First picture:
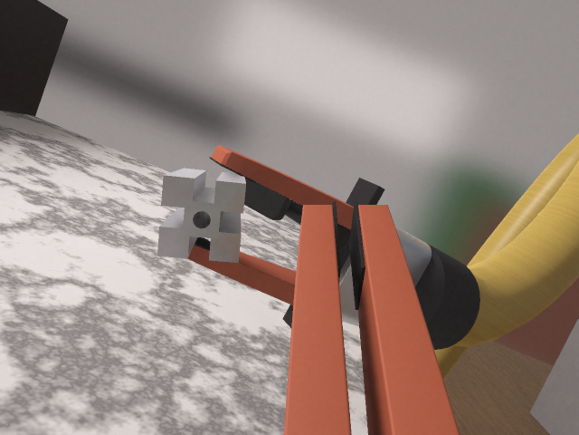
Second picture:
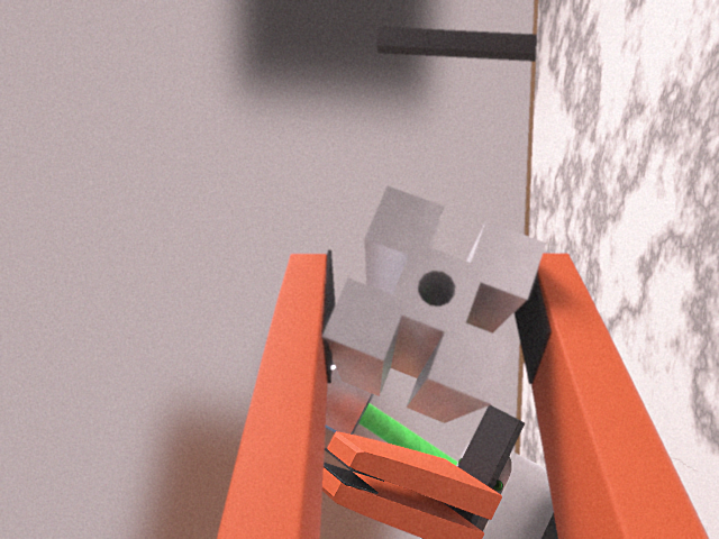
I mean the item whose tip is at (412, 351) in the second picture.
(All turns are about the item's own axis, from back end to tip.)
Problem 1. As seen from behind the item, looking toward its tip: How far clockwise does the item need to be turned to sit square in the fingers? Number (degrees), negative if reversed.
-22
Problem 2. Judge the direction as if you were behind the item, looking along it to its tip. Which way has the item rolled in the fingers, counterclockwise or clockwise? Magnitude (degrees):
Clockwise, 22°
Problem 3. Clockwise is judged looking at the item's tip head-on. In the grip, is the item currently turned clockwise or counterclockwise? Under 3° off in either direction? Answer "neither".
Counterclockwise
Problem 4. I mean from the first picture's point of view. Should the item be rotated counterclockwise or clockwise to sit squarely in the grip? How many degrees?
Clockwise, 22°
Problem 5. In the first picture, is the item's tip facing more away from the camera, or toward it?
Toward
